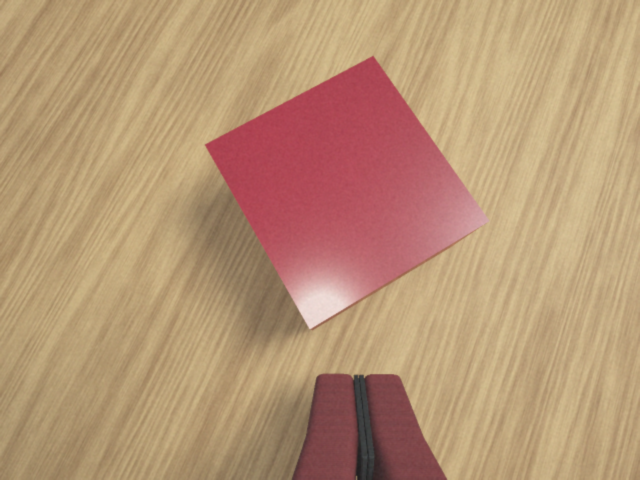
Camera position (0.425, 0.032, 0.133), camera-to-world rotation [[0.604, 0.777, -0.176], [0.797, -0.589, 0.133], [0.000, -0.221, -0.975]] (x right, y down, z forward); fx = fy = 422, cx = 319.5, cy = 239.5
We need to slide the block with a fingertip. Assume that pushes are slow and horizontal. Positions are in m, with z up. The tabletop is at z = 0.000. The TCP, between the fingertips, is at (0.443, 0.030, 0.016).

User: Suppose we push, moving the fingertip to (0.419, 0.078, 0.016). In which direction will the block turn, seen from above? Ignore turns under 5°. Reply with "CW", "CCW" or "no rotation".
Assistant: CCW
